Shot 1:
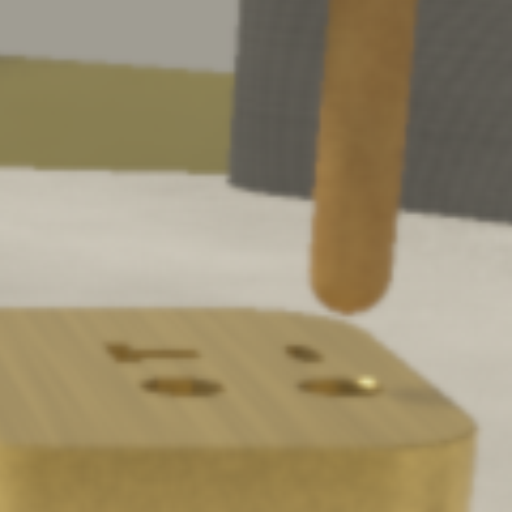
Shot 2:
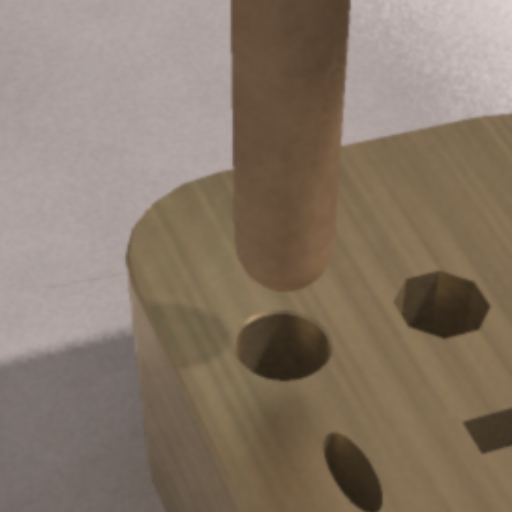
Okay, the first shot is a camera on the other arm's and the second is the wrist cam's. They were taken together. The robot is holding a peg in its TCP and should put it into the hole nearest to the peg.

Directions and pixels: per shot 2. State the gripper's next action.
It's lined up and straight, so slide it straight in.
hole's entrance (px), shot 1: [340, 387]
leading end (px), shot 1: [347, 313]
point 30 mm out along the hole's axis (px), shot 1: [367, 60]
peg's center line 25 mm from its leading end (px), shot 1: [370, 38]
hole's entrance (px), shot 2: [282, 344]
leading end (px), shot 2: [283, 278]
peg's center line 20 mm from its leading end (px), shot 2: [289, 38]
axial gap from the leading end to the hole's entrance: 7.0 mm
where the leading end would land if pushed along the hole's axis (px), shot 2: [282, 344]
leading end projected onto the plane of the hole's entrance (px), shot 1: [340, 387]
